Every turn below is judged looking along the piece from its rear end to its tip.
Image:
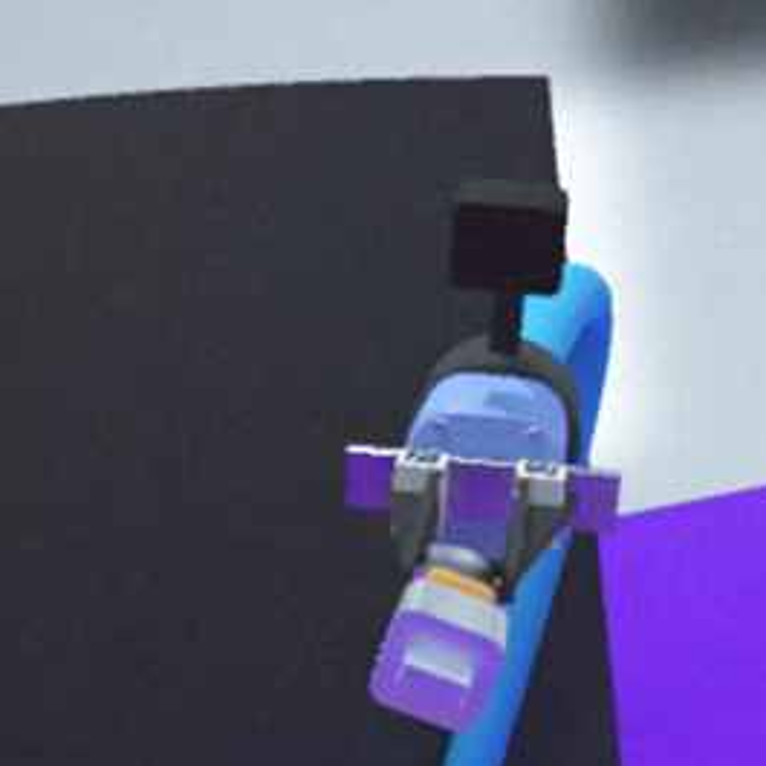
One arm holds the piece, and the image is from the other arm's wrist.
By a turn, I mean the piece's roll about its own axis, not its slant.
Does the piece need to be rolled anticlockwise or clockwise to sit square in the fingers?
clockwise
